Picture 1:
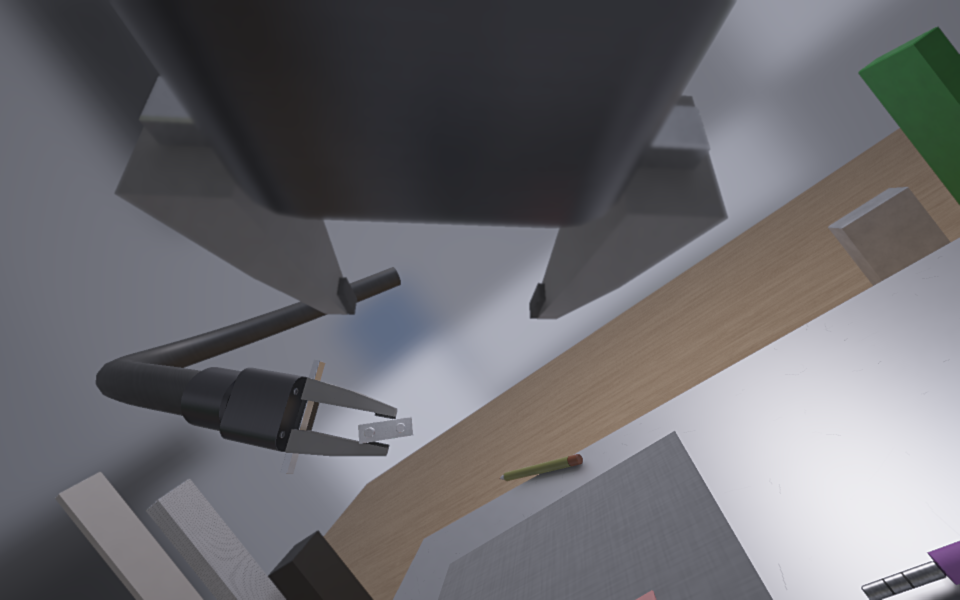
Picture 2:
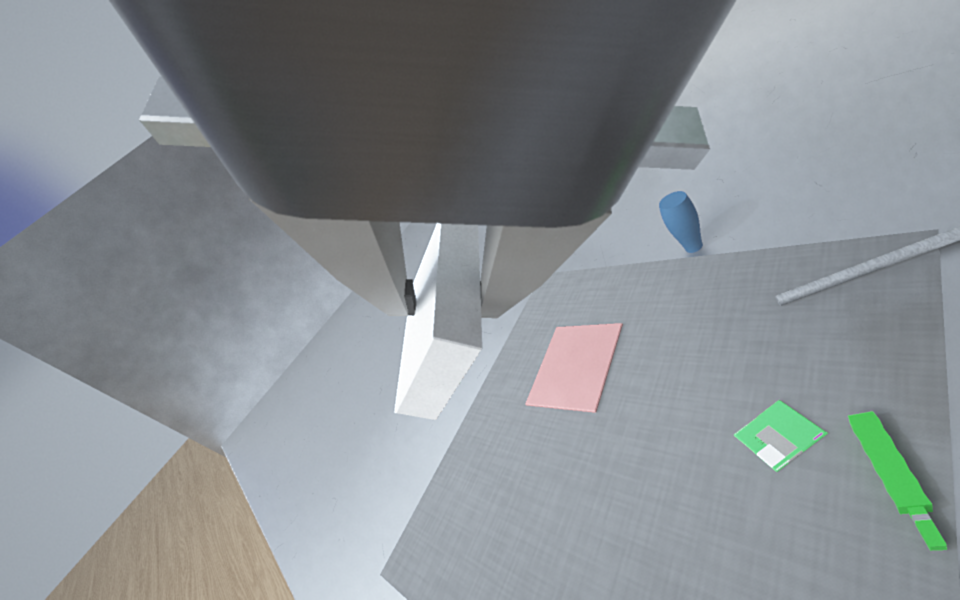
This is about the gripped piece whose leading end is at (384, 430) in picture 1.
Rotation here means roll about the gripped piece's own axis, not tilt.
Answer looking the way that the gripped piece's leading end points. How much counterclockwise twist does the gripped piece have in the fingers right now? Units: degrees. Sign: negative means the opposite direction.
-18

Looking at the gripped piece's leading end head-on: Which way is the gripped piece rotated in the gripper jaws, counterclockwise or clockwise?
counterclockwise

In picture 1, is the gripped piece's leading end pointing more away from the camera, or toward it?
toward
